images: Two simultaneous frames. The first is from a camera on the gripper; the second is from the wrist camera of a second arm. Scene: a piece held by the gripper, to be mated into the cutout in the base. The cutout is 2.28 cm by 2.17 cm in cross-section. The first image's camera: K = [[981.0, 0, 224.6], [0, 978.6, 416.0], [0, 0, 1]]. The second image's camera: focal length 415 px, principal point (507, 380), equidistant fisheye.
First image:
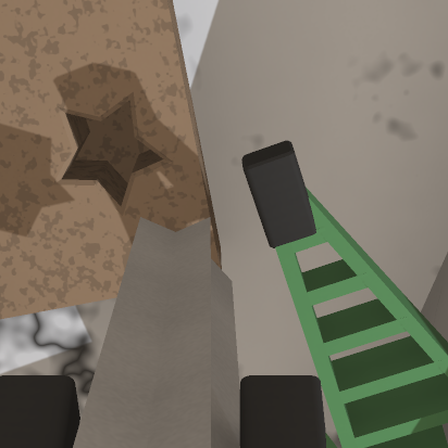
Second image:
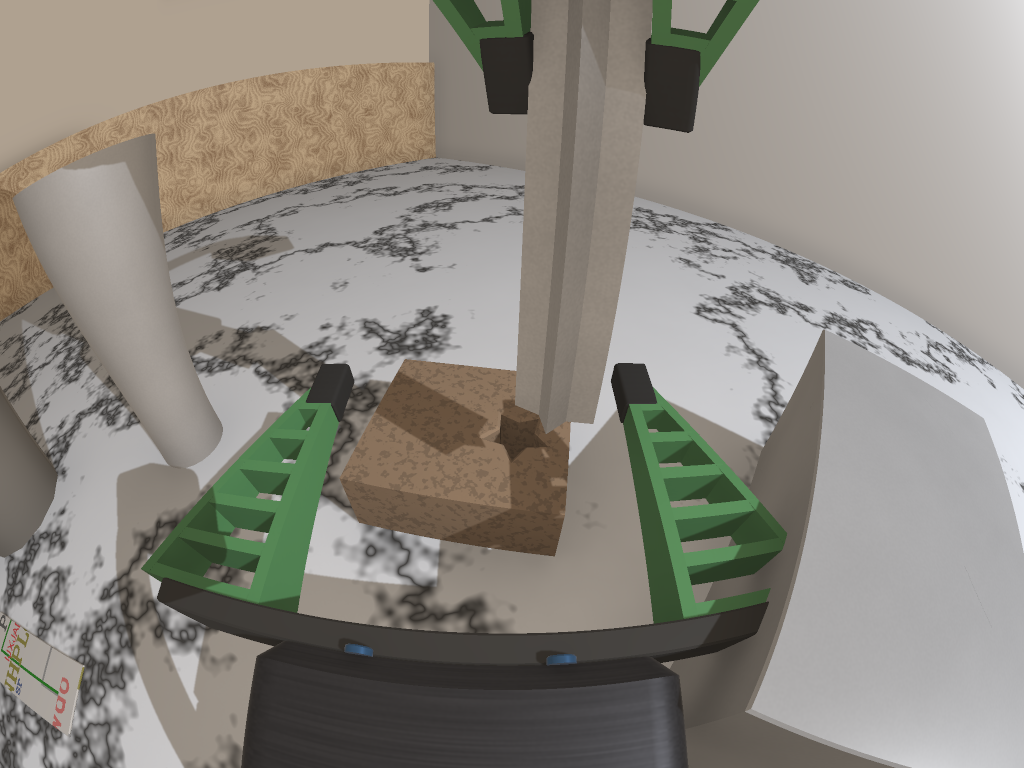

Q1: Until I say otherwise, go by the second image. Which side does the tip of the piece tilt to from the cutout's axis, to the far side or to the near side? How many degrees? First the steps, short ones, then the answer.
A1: If it were straight, the piece would be seen about 49° from end-on
It's seen about 49° from end-on
Its tail end leans 49 - 49 = 0°
=> 0 degrees
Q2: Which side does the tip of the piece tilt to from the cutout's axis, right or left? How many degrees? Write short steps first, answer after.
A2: Tip at (556, 406)
50 mm back along its center line: (578, 221)
If it were straight, that would be at (578, 222)
The difference has a component of 0.2 px right
At about 4.87 px/mm, that's 0.2 / 4.87 = 0.0 mm
Its tail end leans asin(0.0 / 50) = 0° that way
=> 0 degrees
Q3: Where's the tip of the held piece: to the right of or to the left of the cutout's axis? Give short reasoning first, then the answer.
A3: Tip at (556, 406), cutout at (516, 433)
Gap along the axis ≈ 31.1 mm
Pushed straight in, it lands at (546, 478)
Its miss has a component of 34.1 px right
Scale that way ≈ 2.97 px/mm
Offset = 34.1 / 2.97 = 11.5 mm
=> Right
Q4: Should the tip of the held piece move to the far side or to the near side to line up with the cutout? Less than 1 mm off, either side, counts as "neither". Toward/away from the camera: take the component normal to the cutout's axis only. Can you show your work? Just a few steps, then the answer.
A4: Tip at (556, 406), cutout at (516, 433)
Gap along the axis ≈ 31.1 mm
Pushed straight in, it lands at (546, 478)
Its miss has a component of 41.9 px to the near side
Scale that way ≈ 2.22 px/mm
Offset = 41.9 / 2.22 = 18.9 mm
=> Far side
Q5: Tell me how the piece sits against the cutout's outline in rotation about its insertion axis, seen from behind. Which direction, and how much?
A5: Clockwise, 11 degrees
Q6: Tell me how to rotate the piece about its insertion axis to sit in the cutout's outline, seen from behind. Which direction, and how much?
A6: Counterclockwise, 11 degrees
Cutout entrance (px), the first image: (107, 153)
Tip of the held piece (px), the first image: (176, 263)
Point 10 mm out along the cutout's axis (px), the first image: (103, 161)
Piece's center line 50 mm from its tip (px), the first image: (165, 354)
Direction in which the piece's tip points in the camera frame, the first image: [-0.01, -0.41, 0.91]
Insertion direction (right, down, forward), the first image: [-0.01, -0.41, 0.91]
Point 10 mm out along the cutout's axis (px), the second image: (517, 412)
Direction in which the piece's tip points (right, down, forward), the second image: [-0.02, 0.79, 0.62]
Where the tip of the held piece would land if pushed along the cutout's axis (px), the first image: (180, 225)
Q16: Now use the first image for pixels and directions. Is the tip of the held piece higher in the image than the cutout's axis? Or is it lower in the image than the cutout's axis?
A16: Lower
